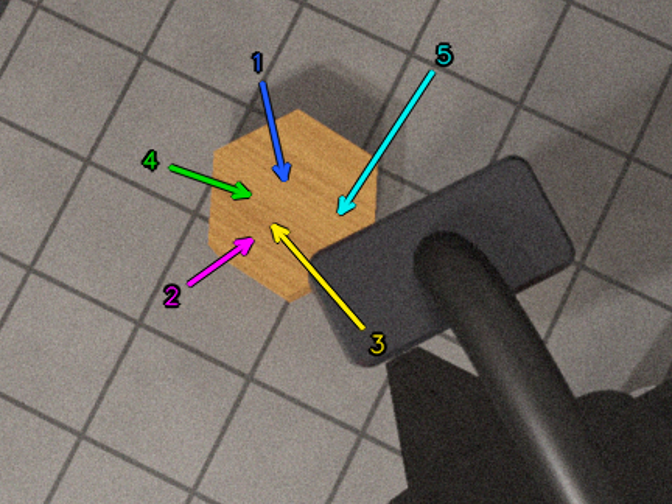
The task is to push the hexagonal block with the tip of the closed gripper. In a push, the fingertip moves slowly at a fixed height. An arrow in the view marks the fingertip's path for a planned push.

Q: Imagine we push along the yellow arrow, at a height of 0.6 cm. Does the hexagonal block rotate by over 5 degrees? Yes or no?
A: Yes
